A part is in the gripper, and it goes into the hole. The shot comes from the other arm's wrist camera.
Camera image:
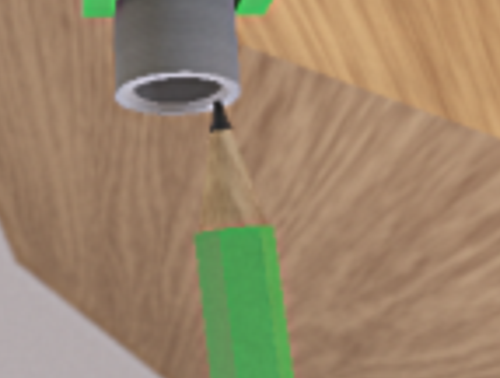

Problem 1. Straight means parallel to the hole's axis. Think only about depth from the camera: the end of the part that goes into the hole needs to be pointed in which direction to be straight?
Away from the camera

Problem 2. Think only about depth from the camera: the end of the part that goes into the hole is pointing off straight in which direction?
Toward the camera

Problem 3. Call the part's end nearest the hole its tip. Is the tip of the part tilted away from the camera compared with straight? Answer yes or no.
no

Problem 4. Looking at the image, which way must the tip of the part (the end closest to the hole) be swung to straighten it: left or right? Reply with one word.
right

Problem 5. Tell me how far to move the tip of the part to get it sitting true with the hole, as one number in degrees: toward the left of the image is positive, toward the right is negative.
-4°

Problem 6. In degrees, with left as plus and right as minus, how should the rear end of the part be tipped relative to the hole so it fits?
+4°

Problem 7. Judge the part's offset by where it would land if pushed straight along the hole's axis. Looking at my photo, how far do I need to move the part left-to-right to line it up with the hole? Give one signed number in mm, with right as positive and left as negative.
-4.2 mm

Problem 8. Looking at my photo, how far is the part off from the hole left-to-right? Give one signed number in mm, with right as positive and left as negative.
+4.2 mm

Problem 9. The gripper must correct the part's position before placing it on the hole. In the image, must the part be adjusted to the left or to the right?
To the left
